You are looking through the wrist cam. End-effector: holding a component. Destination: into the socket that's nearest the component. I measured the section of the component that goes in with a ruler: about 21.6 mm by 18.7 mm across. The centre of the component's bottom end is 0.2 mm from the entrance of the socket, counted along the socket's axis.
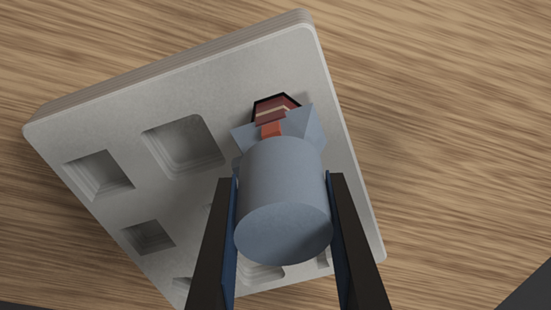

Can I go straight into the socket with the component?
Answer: Yes. It's lined up and straight, so guide it straight in.
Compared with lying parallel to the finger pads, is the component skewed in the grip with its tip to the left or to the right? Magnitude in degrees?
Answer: Left, 0.1 degrees
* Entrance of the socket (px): x=277, y=118
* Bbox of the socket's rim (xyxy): [250, 92, 306, 142]
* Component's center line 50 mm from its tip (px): x=282, y=205
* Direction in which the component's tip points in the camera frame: [-0.02, -0.59, 0.81]
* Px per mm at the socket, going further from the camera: 2.2
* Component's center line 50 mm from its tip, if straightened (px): x=281, y=205
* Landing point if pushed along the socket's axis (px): x=277, y=118
